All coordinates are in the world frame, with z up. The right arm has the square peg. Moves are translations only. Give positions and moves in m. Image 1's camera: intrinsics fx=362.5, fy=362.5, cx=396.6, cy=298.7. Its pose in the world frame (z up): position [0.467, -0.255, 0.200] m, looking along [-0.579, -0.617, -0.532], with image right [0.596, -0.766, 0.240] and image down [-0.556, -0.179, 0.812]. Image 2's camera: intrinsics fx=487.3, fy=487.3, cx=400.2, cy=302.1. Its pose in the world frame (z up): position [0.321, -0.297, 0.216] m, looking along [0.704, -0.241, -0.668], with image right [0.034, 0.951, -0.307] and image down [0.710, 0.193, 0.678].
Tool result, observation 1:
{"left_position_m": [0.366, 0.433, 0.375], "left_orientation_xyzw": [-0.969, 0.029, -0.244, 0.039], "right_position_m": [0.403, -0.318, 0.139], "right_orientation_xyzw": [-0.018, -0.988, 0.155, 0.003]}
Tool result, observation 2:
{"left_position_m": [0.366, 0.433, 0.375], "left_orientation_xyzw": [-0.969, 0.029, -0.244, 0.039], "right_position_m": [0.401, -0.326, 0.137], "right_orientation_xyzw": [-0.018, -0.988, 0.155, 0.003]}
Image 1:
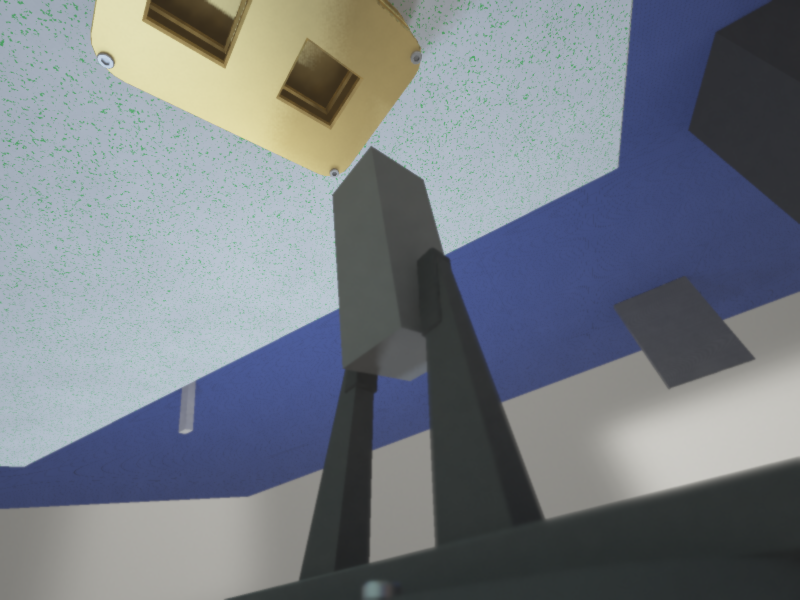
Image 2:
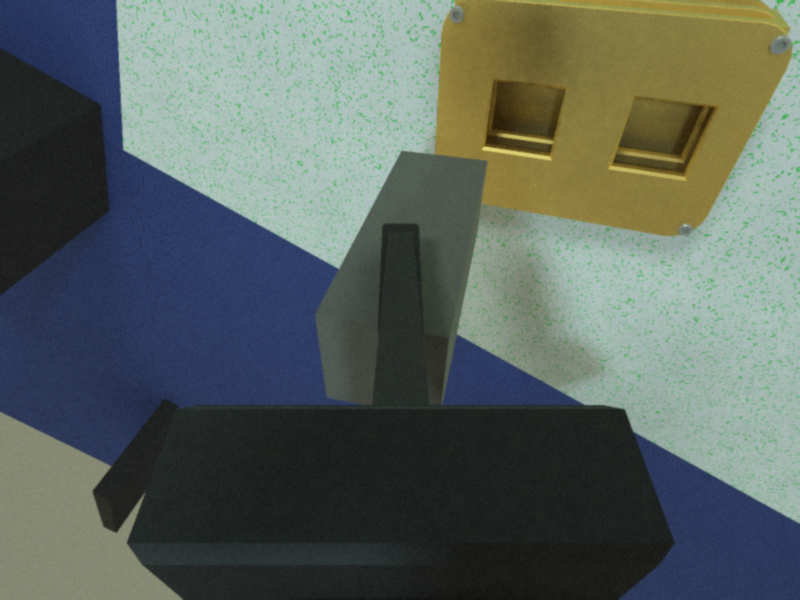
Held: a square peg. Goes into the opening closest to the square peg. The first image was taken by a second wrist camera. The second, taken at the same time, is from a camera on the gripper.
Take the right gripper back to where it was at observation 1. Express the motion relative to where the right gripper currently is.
[0.002, 0.008, 0.002]
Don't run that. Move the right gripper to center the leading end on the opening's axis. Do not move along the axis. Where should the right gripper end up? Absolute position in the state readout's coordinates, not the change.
[0.401, -0.309, 0.137]
